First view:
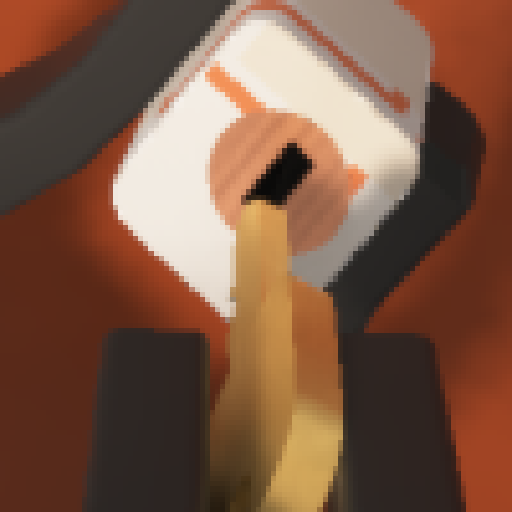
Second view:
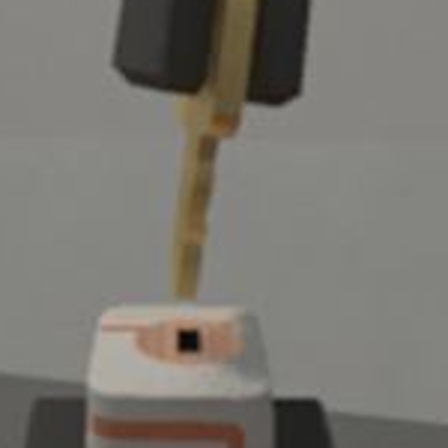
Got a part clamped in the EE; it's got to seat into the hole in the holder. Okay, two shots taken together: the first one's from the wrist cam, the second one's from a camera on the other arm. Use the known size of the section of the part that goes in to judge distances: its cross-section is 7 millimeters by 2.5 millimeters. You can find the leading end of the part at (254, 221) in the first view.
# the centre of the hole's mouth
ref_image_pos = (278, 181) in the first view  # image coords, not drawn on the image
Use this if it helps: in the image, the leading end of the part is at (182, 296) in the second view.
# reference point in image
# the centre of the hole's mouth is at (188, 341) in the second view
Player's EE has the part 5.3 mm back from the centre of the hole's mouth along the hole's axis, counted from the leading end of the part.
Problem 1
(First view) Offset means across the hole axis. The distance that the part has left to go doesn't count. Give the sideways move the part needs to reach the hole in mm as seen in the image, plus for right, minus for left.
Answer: +1.1 mm
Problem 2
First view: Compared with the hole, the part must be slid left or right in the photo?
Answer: Right
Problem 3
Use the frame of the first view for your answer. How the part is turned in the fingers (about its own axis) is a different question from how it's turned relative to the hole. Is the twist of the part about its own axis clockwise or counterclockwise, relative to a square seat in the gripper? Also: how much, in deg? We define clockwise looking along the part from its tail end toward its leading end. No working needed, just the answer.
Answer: 25° clockwise
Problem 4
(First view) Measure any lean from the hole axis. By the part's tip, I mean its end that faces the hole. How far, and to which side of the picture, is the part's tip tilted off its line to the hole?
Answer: 10° to the left
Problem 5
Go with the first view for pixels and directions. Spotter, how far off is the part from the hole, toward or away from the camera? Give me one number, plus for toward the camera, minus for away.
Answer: -0.9 mm
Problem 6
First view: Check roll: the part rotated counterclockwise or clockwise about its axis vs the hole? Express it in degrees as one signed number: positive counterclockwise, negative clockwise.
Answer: 13
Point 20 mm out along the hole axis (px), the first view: (238, 327)
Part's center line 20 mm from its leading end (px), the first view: (258, 383)
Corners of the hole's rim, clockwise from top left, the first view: (290, 139), (317, 163), (266, 223), (240, 199)
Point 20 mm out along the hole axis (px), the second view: (187, 163)
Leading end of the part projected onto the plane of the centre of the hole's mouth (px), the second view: (182, 345)
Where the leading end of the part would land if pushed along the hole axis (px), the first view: (264, 186)
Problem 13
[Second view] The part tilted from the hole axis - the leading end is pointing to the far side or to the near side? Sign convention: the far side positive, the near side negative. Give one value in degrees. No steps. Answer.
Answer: -7
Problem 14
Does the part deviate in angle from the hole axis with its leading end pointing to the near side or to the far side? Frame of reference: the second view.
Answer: Near side
